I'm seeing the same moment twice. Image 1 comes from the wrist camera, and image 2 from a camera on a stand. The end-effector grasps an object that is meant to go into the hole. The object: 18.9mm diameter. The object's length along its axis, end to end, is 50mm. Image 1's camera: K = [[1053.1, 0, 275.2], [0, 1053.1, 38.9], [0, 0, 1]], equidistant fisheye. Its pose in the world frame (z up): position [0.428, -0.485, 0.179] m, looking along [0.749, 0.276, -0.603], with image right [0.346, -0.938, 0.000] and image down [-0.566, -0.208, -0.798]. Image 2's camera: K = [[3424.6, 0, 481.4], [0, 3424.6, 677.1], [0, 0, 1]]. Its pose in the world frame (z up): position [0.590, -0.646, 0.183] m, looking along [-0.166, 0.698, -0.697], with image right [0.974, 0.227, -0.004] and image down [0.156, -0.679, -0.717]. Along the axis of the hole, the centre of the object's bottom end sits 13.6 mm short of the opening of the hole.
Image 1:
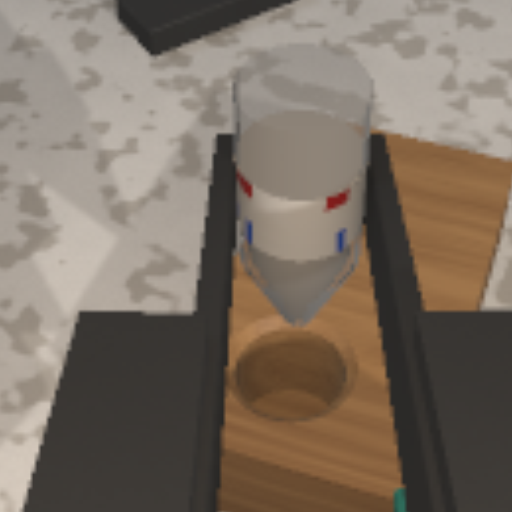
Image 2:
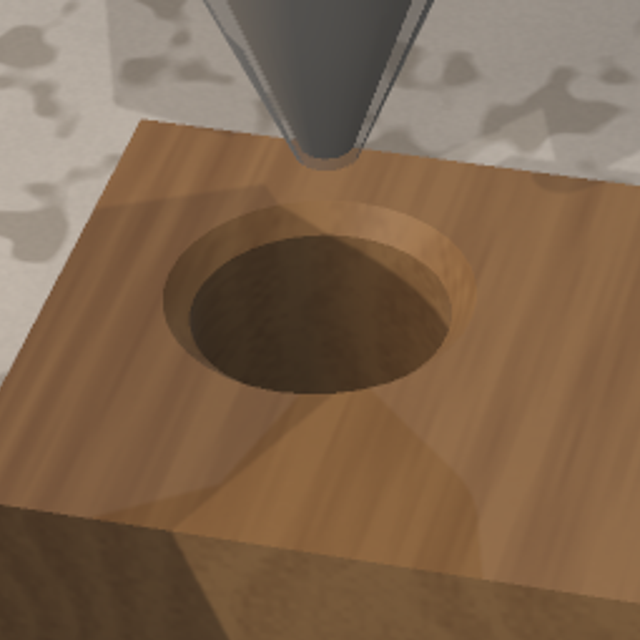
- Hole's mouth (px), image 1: [290, 366]
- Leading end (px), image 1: [297, 315]
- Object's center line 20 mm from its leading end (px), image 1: [299, 235]
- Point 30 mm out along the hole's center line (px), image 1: [292, 255]
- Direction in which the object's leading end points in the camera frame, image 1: [0.00, 0.80, 0.60]
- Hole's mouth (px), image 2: [319, 294]
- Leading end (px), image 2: [327, 151]
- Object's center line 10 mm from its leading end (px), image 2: [322, 34]
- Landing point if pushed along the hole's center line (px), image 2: [333, 301]
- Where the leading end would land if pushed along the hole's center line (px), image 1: [296, 362]
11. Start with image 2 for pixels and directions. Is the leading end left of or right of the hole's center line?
Right
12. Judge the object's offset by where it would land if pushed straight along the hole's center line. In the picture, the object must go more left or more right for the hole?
More left
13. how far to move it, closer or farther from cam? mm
farther, 1 mm
